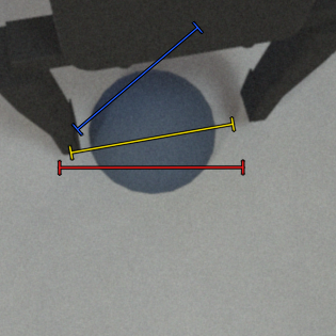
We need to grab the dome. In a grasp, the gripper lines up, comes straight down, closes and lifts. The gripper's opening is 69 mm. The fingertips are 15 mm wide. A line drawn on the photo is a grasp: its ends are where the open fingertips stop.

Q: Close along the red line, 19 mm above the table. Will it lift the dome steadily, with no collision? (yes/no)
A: no
